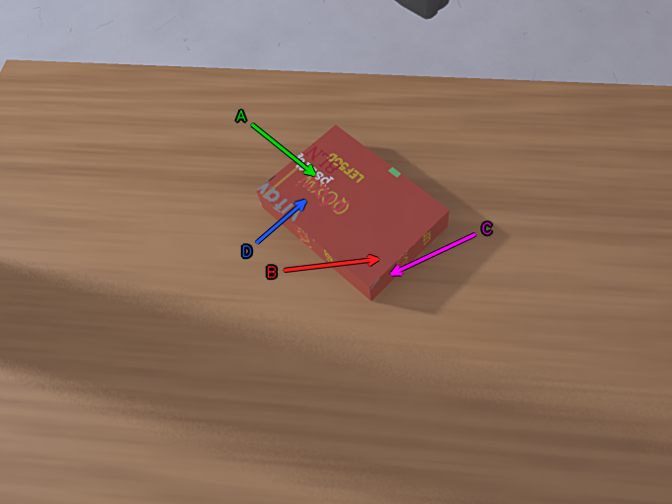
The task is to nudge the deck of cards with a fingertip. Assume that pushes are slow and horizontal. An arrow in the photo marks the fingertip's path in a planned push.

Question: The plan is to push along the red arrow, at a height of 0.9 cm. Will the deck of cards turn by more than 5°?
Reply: Yes.
